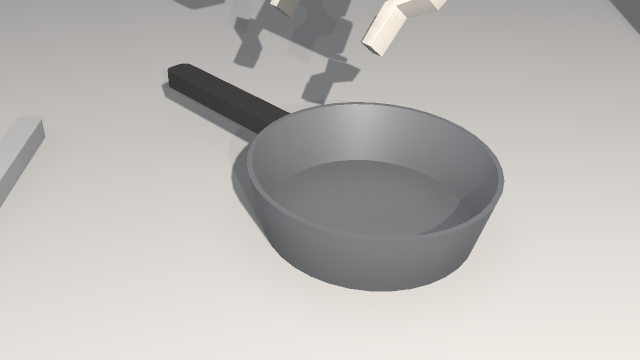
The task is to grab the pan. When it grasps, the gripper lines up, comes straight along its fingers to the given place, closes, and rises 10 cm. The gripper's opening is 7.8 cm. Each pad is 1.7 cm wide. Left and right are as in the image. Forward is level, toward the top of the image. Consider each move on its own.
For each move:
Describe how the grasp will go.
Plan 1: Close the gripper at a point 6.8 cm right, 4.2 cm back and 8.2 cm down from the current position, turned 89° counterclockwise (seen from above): A finger hits the pan on the way in.
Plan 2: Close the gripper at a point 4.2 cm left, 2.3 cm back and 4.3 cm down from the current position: The fingers miss it, and close on air.
